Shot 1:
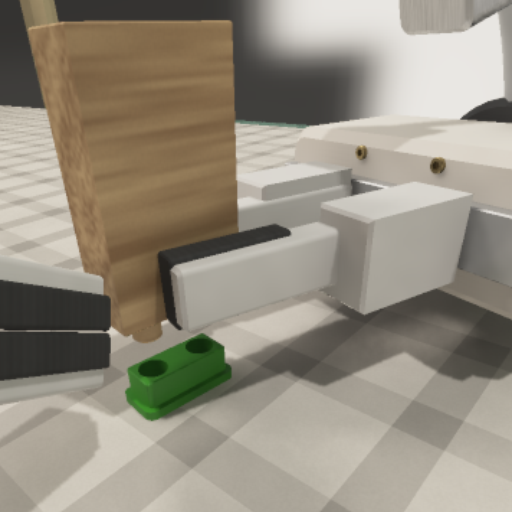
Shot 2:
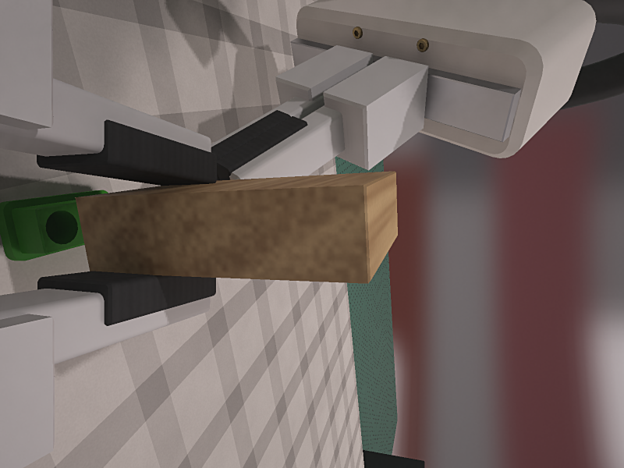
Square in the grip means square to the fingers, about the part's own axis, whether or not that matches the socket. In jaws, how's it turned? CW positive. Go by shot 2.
-11°

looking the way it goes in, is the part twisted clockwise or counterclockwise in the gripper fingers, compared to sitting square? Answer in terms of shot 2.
counterclockwise

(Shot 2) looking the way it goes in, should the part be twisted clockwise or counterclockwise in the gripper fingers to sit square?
clockwise
